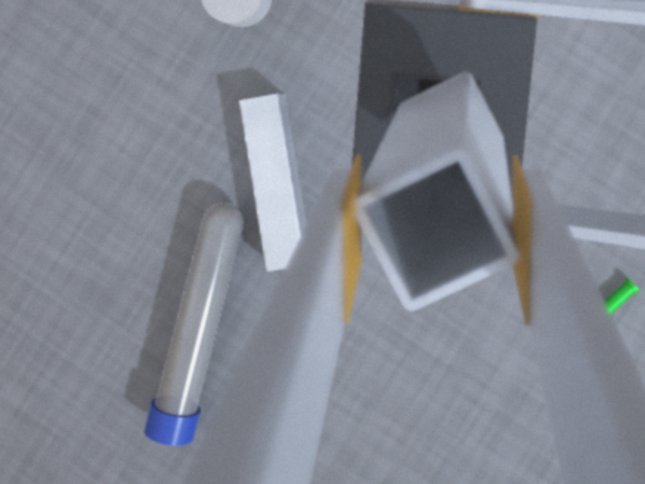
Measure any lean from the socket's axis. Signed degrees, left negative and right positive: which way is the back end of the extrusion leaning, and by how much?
-3°
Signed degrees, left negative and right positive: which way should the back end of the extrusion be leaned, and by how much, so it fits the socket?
+3°
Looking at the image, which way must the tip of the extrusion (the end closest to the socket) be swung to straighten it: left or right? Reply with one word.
left
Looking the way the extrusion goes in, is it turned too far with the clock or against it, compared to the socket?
Against it
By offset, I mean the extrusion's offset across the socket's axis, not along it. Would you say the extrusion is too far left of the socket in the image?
No
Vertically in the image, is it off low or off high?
High
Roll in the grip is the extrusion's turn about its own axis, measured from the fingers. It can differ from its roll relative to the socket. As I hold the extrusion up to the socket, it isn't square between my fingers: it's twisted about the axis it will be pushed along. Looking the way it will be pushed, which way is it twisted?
Counterclockwise
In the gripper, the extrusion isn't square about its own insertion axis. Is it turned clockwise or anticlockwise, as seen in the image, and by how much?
anticlockwise, 27°
